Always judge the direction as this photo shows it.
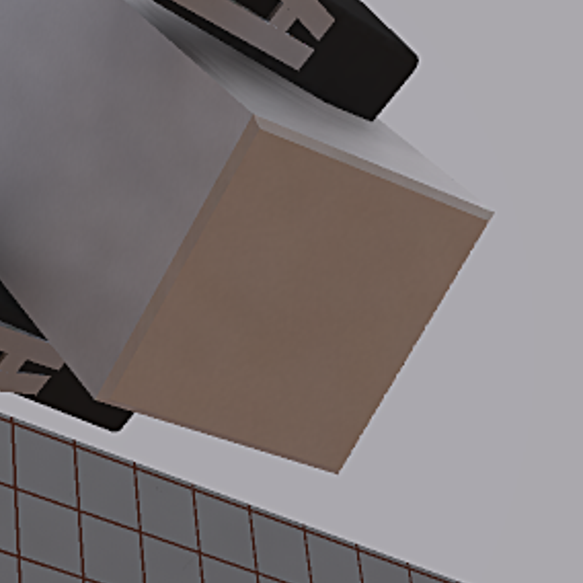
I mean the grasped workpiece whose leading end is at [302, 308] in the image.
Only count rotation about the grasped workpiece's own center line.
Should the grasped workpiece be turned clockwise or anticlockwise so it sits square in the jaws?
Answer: clockwise
